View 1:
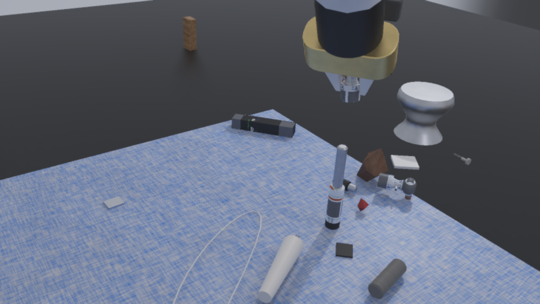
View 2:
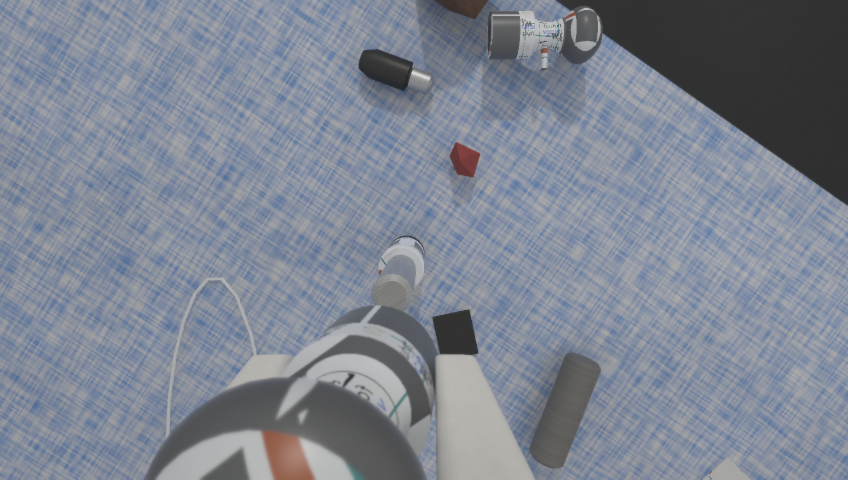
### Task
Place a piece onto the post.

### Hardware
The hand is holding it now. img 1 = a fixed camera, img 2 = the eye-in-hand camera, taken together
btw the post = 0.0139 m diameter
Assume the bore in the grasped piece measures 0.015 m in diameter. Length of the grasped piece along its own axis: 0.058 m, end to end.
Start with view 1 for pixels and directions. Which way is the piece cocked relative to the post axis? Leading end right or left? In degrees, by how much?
5 deg right

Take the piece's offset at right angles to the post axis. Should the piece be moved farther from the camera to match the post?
Yes

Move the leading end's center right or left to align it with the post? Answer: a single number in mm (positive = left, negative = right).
1.8
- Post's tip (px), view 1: [342, 146]
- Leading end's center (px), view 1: [350, 99]
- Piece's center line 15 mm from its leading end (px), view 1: [350, 87]
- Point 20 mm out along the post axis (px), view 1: [344, 132]
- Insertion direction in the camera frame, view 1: [-0.05, 0.87, 0.49]
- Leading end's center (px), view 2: [377, 366]
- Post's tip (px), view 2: [391, 295]
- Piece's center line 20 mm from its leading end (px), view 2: [353, 408]
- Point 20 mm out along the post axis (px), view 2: [386, 309]
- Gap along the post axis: 67.7 mm
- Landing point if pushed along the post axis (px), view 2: [397, 297]
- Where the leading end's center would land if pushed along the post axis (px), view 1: [343, 146]
